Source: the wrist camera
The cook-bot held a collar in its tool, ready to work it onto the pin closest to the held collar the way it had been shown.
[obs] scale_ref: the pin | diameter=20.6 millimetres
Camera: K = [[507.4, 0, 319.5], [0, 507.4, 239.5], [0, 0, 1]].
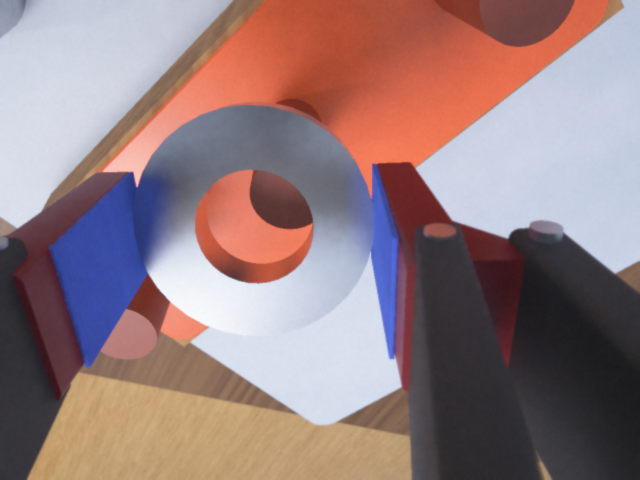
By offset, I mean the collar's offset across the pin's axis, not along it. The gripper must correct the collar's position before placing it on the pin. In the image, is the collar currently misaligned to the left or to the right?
To the left
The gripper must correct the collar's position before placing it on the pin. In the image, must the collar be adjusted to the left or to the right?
To the right
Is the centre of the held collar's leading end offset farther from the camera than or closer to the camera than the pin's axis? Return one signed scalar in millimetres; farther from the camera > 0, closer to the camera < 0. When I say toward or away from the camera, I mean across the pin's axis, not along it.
2.1
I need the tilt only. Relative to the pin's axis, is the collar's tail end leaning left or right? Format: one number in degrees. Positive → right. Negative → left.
-3
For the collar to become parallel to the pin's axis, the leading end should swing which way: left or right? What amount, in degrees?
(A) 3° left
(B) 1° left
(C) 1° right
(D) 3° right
A
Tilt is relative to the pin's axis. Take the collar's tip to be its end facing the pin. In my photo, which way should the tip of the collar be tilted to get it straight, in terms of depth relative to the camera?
Toward the camera
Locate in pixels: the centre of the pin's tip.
(289, 194)
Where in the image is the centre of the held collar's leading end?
(260, 213)
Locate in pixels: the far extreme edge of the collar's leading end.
(251, 310)
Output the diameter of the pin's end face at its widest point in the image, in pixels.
80
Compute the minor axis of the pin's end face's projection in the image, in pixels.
72
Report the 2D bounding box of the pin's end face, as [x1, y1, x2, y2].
[249, 157, 329, 229]
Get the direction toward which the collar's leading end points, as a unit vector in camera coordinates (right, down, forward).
[-0.02, -0.31, 0.95]
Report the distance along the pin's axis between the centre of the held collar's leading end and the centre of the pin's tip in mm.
7.4 mm
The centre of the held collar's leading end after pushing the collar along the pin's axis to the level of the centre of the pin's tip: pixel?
(262, 199)
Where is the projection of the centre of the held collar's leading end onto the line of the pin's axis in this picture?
(289, 208)
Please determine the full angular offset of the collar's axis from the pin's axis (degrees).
14
